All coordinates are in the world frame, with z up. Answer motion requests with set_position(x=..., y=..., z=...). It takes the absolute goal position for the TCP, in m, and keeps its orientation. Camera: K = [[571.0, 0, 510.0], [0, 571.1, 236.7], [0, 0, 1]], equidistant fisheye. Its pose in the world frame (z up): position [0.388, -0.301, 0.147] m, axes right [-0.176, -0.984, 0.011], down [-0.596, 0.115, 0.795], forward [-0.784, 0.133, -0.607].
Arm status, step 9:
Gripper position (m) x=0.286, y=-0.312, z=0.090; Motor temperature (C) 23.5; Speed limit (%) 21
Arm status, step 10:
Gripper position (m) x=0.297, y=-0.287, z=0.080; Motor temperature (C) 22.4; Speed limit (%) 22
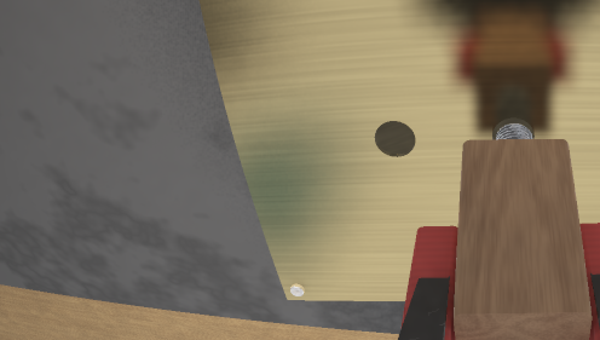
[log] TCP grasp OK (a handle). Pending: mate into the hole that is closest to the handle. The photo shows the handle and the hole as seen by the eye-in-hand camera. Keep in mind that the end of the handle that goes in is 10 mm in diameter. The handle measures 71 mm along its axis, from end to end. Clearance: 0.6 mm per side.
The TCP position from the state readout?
x=0.297, y=-0.287, z=0.080
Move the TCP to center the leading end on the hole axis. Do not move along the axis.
set_position(x=0.297, y=-0.287, z=0.080)
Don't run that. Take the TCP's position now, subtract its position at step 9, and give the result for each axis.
x=0.011, y=0.025, z=-0.010
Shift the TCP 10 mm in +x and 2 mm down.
set_position(x=0.307, y=-0.287, z=0.078)
